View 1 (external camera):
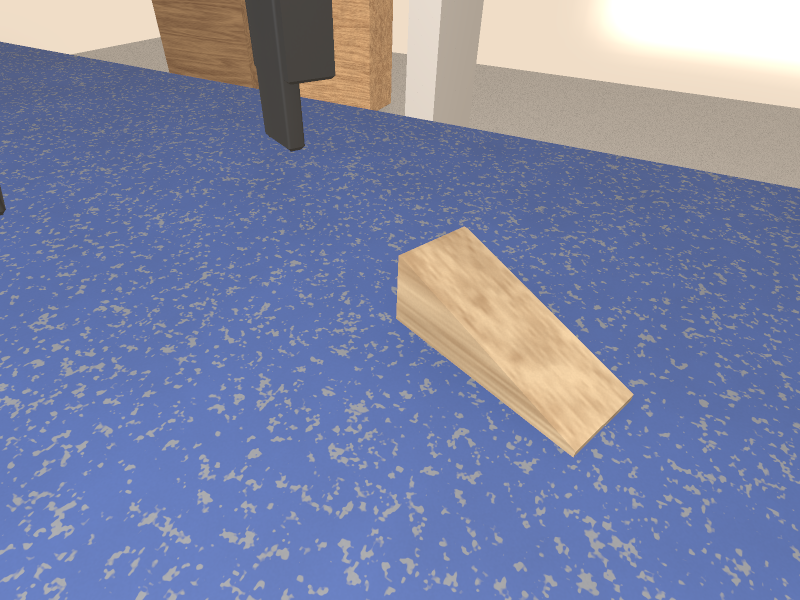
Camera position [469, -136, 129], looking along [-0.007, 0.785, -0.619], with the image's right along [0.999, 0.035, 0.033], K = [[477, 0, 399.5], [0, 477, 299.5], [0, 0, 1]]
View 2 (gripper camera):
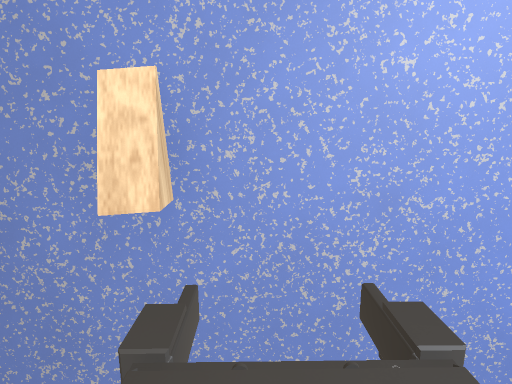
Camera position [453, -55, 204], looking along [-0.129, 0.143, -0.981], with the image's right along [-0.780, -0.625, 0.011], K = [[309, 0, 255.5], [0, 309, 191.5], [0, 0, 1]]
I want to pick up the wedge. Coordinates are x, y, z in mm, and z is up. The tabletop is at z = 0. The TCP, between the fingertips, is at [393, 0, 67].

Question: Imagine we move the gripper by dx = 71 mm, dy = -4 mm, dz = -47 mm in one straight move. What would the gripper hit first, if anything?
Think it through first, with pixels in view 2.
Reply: Path of the gripper's tip: [279, 300] to [185, 187]
Height above the table: 67 mm to 21 mm
After 67 mm, a finger hits the wedge at [132, 209].
Answer: The wedge

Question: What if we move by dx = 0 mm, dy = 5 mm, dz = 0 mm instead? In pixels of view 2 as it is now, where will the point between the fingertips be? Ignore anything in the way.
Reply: [273, 307]

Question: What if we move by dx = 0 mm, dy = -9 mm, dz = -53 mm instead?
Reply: [281, 246]
